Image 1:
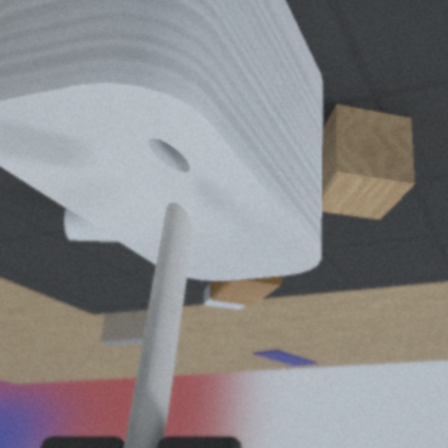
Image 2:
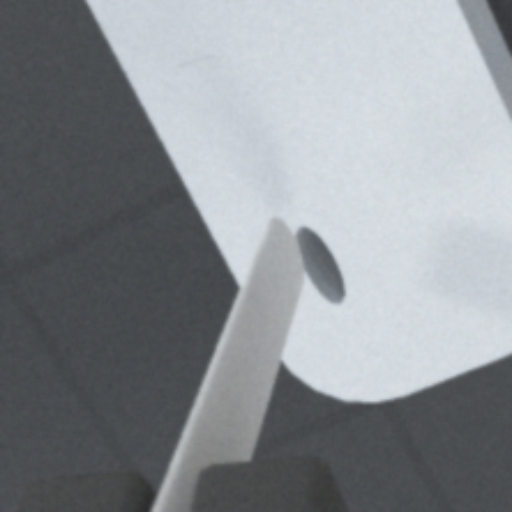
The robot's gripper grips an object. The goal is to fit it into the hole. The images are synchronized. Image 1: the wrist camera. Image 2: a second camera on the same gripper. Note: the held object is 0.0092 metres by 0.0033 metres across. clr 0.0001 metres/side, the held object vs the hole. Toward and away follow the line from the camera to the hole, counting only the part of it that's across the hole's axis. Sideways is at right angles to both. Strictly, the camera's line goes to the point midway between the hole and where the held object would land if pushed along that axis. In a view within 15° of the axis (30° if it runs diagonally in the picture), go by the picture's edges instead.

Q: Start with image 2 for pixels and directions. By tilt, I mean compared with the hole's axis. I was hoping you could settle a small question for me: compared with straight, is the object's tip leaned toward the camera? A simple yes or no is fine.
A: Yes

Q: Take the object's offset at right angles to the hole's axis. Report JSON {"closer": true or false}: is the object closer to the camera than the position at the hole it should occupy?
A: {"closer": true}

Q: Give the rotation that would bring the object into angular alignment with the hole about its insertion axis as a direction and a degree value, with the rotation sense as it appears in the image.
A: anticlockwise 17 deg

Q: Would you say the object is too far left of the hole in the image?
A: Yes

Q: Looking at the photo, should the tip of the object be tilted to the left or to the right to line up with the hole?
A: To the right.
